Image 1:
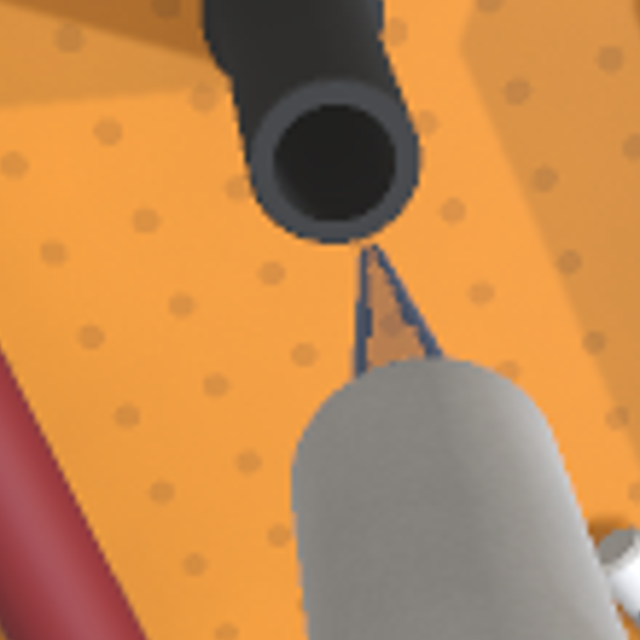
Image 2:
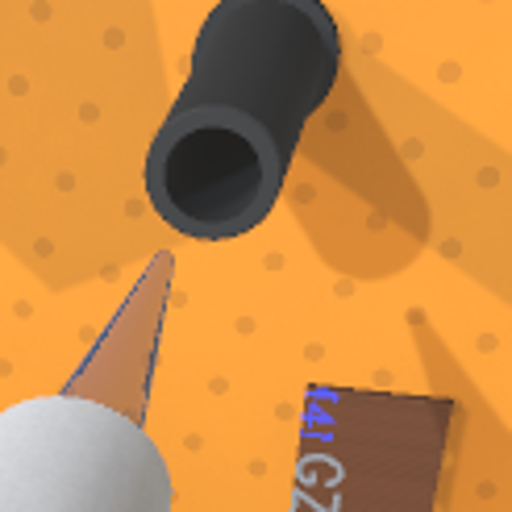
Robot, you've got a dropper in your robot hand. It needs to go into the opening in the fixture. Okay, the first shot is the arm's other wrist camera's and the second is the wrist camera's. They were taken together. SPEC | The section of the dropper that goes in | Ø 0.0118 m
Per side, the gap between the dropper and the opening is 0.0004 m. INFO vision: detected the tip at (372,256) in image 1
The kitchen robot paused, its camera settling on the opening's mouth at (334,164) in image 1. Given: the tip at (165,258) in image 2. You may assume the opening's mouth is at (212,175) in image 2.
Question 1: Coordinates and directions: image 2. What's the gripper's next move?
Tilt the dropper's rear end 4° towards the camera, pivoting on its tip. Move the dropper 1.0 mm right and 0.9 mm towards the camera. Then guide it straight in.
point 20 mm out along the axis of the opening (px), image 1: (357,242)
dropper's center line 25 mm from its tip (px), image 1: (397,362)
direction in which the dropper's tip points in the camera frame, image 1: [-0.14, -0.50, 0.86]
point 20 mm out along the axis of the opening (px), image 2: (184,235)
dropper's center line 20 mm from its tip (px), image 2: (129,343)
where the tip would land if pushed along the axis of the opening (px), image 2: (202,178)
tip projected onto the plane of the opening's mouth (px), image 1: (341,153)
